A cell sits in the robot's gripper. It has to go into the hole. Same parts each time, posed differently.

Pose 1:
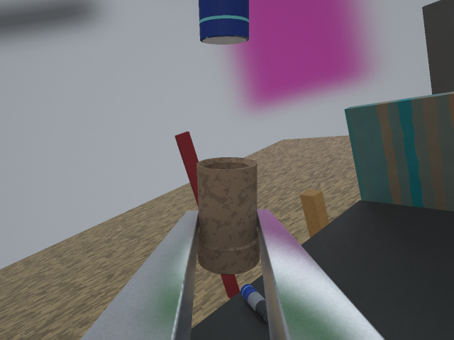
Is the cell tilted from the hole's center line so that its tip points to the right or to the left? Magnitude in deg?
0 degrees

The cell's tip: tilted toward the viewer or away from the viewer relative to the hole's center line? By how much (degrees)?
0 degrees
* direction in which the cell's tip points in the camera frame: [0.02, 0.97, 0.24]

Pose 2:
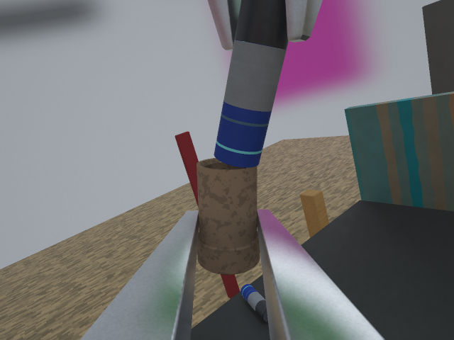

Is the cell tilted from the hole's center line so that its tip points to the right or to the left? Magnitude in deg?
12 degrees left

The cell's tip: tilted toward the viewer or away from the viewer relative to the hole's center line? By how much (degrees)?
8 degrees away
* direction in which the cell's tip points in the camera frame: [-0.18, 0.91, 0.38]
